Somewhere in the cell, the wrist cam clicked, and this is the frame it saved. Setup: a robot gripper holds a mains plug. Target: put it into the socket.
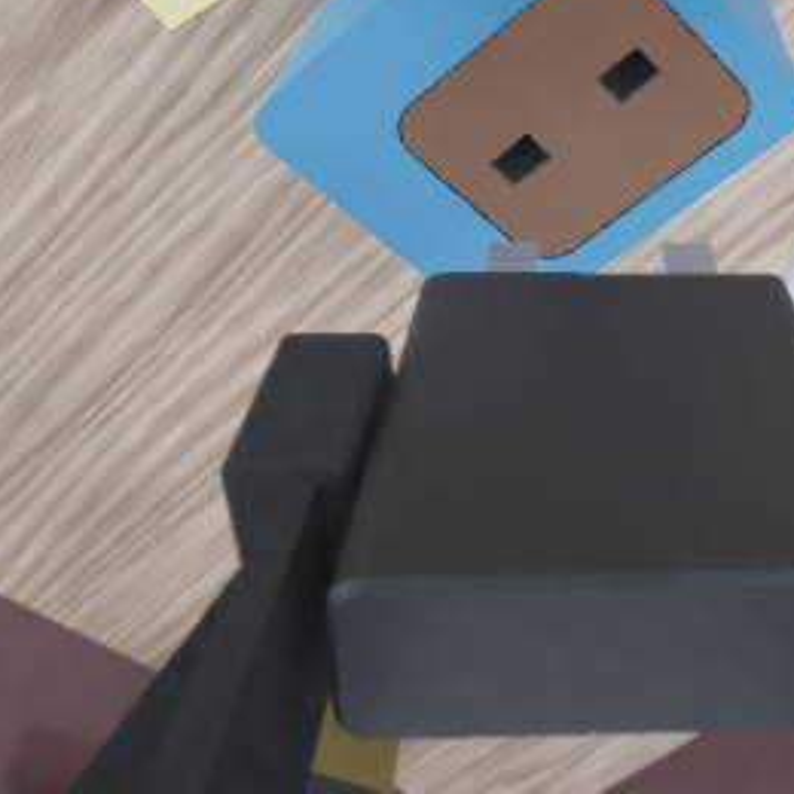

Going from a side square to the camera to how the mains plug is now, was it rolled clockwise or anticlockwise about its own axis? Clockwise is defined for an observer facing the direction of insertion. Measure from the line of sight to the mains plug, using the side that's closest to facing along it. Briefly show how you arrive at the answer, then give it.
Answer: Across its tip, its midline runs from (490, 254) to (707, 254)
Square to the camera, that would run from (490, 262) to (707, 246)
So it's rolled about 5° clockwise
Answer: clockwise
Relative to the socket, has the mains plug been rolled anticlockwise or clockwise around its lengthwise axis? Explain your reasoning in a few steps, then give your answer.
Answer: Across its tip, its midline runs from (490, 254) to (707, 254)
Matched to the socket, that would run from (519, 321) to (682, 186)
So it's rolled about 43° clockwise
Answer: clockwise
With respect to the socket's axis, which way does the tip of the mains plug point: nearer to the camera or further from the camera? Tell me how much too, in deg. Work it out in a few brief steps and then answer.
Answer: If it were straight, the mains plug would be seen about 38° from end-on
It's seen about 26° from end-on
Its back end leans 38 - 26 = 12° nearer to the camera, so its tip points further from the camera
Answer: 12° further
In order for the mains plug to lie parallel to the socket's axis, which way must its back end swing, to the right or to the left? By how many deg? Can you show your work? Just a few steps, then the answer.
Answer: Tip at (599, 254)
50 mm back along its center line: (618, 531)
If it were straight, that would be at (604, 621)
The difference has a component of 12.1 px to the right
At about 12.03 px/mm, that's 12.1 / 12.03 = 1.0 mm
Its back end leans asin(1.0 / 50) = 1° that way, so its tip points to the left
Answer: 1° left
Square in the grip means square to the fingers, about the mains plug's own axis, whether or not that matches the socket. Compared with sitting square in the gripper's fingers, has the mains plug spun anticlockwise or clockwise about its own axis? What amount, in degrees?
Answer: 2° clockwise
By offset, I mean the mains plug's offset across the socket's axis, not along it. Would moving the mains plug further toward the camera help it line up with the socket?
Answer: Yes
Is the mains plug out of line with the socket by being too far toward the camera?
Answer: No
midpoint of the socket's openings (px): (573, 119)
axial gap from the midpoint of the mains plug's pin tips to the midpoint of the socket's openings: 25.9 mm
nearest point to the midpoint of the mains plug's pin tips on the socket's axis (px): (570, 220)
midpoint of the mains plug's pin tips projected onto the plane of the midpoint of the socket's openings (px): (598, 149)
